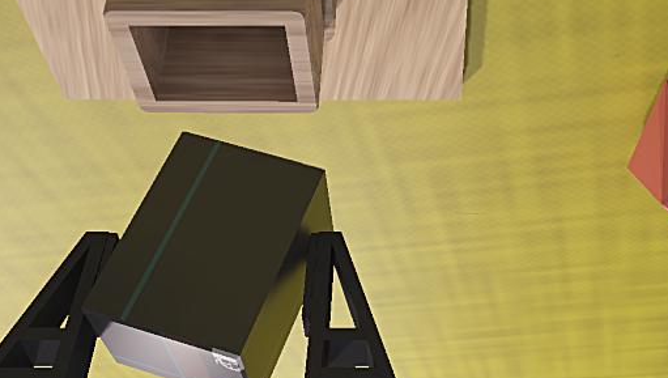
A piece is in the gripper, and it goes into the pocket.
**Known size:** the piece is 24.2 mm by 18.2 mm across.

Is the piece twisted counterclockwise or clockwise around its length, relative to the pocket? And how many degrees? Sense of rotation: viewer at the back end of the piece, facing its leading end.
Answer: 0°
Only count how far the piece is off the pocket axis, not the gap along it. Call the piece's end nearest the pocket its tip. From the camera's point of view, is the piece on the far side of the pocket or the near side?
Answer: The far side
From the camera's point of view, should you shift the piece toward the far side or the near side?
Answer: The near side
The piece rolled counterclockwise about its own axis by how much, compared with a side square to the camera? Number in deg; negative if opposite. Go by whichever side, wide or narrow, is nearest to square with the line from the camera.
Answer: 22
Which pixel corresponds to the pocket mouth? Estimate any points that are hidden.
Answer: [217, 65]
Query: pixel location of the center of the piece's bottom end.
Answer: [262, 181]
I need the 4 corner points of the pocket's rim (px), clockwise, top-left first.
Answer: [128, 25], [285, 25], [297, 101], [155, 101]
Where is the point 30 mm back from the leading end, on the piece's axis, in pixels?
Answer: [182, 339]
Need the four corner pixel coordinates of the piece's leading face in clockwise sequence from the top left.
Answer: [186, 131], [323, 168], [332, 227], [207, 192]
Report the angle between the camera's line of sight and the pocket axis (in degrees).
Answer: 50°
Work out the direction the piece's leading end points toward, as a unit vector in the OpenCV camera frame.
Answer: [0.31, -0.80, 0.52]
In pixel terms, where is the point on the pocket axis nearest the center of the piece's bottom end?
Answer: [202, 161]
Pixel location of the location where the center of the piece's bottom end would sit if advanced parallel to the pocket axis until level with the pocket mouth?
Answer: [272, 86]
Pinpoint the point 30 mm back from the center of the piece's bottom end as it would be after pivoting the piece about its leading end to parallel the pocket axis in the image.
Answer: [243, 349]
